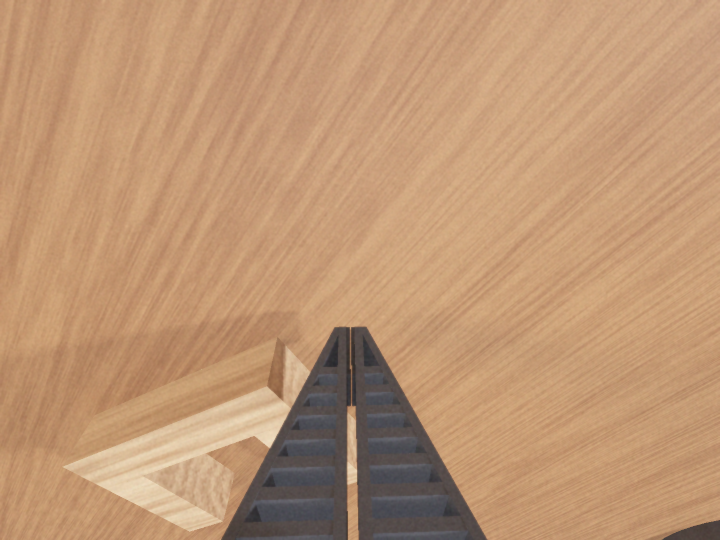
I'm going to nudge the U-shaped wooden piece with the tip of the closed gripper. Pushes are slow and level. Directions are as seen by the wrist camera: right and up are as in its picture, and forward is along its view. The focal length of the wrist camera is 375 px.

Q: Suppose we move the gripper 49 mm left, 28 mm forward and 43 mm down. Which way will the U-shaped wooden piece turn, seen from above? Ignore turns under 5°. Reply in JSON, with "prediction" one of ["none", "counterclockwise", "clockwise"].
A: {"prediction": "none"}

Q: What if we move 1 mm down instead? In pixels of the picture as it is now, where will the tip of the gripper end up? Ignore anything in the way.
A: (350, 345)

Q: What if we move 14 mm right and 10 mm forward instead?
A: (387, 337)

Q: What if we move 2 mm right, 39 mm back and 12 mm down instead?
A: (353, 418)

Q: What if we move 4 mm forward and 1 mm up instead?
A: (349, 337)

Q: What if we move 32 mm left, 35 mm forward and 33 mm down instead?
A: (283, 400)
